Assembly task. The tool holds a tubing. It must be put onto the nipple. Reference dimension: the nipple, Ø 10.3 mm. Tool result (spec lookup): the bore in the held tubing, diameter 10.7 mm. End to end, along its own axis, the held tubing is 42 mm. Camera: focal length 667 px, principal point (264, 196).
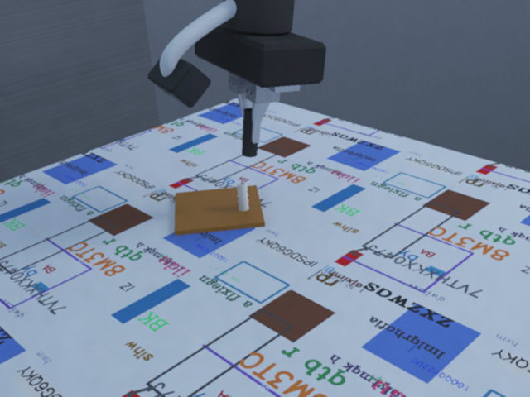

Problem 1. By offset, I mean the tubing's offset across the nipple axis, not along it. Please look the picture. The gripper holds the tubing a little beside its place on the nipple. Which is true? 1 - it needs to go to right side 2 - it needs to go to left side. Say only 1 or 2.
2
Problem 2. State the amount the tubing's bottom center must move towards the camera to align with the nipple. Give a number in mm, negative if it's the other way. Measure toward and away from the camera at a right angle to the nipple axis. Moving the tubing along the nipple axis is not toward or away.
-2
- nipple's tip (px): (241, 183)
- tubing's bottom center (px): (249, 154)
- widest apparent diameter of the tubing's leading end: 15 px
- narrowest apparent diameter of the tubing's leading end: 5 px
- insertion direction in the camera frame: [0.05, 0.89, 0.45]
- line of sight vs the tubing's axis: 70°
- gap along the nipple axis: 29 mm
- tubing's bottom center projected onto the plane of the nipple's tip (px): (251, 183)
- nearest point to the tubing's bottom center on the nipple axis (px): (239, 154)
